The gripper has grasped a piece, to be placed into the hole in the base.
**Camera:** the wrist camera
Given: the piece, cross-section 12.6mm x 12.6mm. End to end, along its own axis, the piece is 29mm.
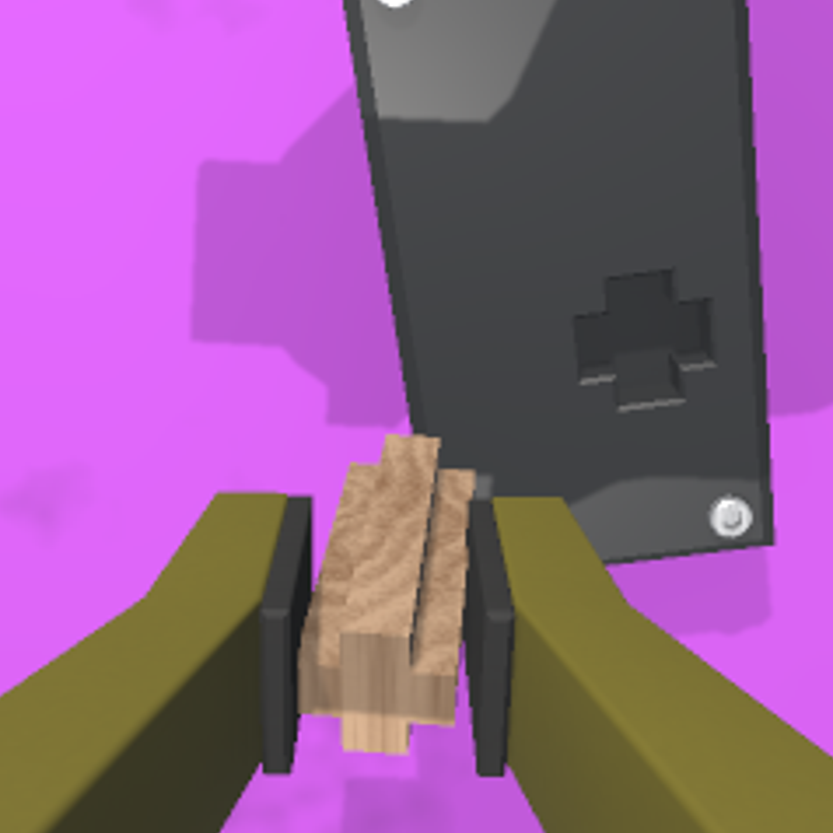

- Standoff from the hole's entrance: 10 mm
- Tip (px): (411, 488)
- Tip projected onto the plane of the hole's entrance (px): (414, 453)
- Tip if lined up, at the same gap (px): (664, 368)
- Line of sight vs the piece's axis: 35 degrees
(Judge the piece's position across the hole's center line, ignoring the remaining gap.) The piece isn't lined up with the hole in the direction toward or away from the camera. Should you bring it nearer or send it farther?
Nearer
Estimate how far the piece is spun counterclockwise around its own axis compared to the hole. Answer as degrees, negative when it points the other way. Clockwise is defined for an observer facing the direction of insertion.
-10
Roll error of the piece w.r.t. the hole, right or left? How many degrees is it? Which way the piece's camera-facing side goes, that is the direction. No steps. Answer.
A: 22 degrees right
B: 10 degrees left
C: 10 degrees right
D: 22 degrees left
C
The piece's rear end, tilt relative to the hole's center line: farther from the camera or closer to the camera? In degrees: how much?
10 degrees farther
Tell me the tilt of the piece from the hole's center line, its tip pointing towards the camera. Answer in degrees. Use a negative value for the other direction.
10
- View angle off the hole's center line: 19 degrees
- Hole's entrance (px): (645, 341)
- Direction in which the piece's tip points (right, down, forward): [0.08, -0.48, 0.87]
